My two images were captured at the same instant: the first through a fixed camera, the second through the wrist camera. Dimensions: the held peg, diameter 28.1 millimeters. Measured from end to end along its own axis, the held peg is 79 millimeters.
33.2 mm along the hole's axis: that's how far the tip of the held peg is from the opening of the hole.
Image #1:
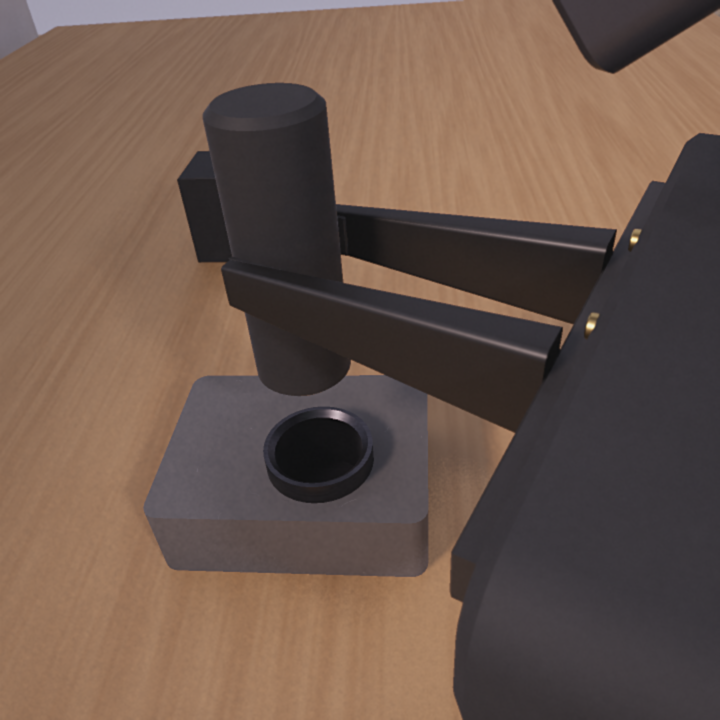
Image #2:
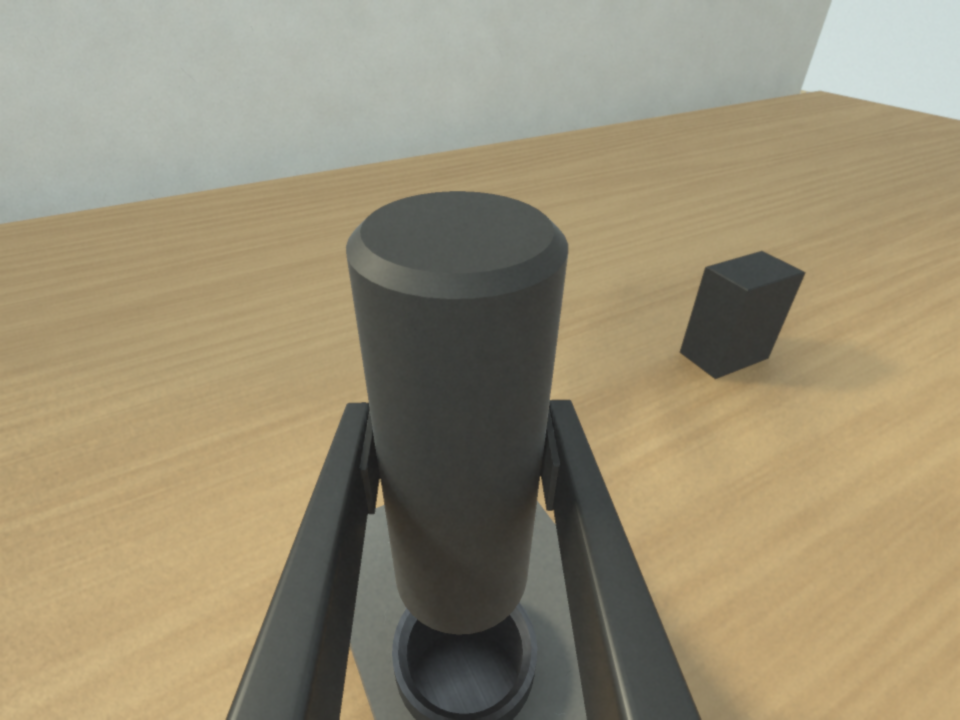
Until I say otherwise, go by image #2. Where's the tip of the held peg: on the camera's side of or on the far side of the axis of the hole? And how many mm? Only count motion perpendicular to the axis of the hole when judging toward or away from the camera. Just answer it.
0 mm
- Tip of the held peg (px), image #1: (305, 369)
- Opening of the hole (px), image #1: (317, 444)
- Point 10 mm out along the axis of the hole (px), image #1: (314, 422)
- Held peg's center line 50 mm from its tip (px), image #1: (281, 218)
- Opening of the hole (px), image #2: (464, 644)
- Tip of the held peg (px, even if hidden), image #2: (461, 572)
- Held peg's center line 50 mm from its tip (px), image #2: (459, 400)
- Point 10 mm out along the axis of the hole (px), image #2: (464, 625)
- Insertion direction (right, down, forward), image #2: [-0.01, 0.79, 0.61]
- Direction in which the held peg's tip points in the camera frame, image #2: [-0.01, 0.79, 0.61]
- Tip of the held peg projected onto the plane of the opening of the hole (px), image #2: (462, 644)
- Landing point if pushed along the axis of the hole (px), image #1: (316, 445)
